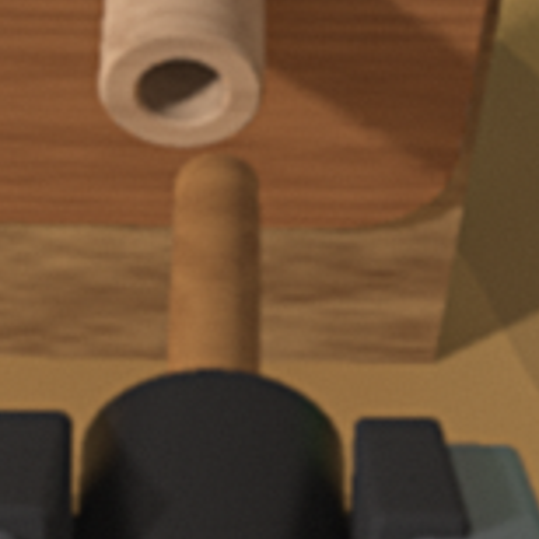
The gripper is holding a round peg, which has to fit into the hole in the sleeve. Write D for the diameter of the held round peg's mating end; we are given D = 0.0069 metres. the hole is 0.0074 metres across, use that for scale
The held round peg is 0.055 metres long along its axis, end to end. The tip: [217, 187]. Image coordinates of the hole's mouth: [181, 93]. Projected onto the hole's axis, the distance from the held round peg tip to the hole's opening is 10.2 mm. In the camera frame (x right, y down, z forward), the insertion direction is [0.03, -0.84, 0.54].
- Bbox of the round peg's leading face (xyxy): [175, 153, 259, 219]
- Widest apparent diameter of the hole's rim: 87 px
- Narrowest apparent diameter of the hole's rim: 62 px
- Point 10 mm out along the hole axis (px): [178, 183]
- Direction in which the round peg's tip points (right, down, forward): [0.03, -0.73, 0.68]
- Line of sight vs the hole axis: 46 degrees
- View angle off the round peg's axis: 39 degrees
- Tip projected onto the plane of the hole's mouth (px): [219, 95]
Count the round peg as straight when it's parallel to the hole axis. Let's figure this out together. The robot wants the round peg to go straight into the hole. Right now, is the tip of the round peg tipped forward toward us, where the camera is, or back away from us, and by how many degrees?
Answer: Back away from us, 10 degrees.
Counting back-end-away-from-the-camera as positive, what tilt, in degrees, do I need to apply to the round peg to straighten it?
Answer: 10 degrees
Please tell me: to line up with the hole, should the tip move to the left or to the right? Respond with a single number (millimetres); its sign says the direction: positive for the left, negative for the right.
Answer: 3.2
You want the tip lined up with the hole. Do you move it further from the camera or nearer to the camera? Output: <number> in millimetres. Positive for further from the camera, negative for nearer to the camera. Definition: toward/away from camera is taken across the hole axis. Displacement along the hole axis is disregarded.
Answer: -0.1
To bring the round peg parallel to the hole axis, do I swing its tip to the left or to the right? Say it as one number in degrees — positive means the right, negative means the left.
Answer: 0
